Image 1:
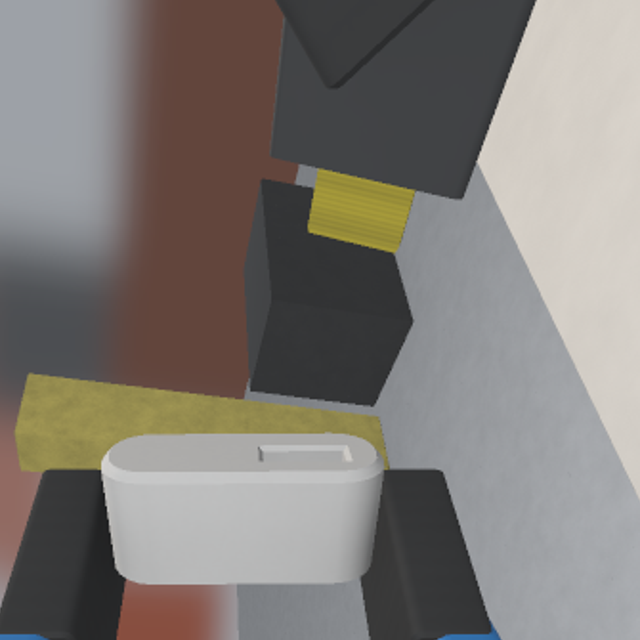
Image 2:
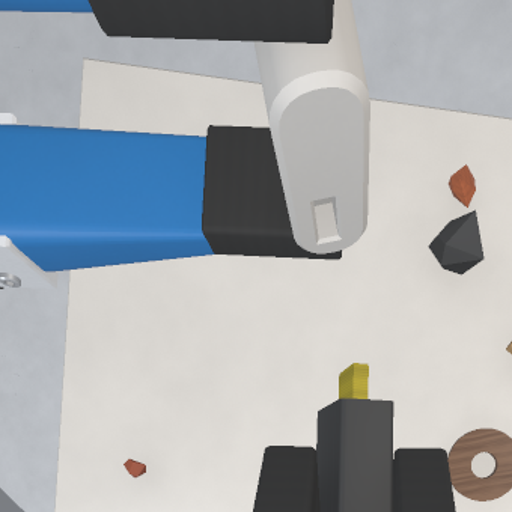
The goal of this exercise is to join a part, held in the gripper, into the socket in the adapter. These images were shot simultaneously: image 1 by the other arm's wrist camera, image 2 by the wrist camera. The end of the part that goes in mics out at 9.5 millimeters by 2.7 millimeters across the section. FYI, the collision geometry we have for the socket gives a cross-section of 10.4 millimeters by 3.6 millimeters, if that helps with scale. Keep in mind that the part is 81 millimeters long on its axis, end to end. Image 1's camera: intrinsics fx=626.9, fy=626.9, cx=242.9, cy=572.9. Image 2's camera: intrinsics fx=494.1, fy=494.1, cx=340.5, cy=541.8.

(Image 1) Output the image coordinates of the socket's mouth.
(304, 453)

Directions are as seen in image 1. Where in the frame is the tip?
(353, 238)

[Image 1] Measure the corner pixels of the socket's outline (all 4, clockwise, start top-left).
(262, 447), (343, 446), (347, 458), (263, 459)

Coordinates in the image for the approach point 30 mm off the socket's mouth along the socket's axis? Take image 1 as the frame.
(320, 171)

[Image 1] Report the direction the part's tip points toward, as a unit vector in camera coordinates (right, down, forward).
[-0.12, 0.67, 0.73]

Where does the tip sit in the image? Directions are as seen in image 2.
(353, 368)

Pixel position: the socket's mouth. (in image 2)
(327, 221)

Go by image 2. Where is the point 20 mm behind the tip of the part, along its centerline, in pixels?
(351, 482)

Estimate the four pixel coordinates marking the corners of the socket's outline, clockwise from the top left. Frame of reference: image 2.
(313, 203), (335, 198), (338, 238), (319, 242)

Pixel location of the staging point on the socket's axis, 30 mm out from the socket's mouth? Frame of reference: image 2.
(359, 395)

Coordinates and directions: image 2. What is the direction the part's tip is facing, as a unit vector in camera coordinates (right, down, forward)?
[0.02, -0.99, -0.13]

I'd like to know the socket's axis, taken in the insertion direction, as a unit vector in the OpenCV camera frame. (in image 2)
[-0.18, -0.98, 0.00]

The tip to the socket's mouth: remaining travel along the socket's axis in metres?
0.0241 m

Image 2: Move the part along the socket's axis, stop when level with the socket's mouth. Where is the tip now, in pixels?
(328, 235)

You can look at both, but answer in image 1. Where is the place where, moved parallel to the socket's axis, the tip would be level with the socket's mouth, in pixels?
(334, 452)

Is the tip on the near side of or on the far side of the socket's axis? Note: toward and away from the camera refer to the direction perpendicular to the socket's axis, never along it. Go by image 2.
far side

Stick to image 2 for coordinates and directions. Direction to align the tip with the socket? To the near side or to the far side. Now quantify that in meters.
near side, 0.0038 m

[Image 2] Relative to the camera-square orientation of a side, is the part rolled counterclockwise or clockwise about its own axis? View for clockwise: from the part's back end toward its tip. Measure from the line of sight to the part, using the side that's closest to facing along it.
clockwise

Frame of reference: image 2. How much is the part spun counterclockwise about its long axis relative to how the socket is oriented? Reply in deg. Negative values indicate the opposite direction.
-17

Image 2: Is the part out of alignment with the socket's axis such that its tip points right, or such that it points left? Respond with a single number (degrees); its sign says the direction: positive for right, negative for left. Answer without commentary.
+12

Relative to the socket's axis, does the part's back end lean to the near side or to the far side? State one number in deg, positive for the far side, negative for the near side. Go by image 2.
+7

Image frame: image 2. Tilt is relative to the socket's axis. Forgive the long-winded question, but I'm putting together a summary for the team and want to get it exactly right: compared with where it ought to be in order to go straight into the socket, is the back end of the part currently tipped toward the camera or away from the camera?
Away
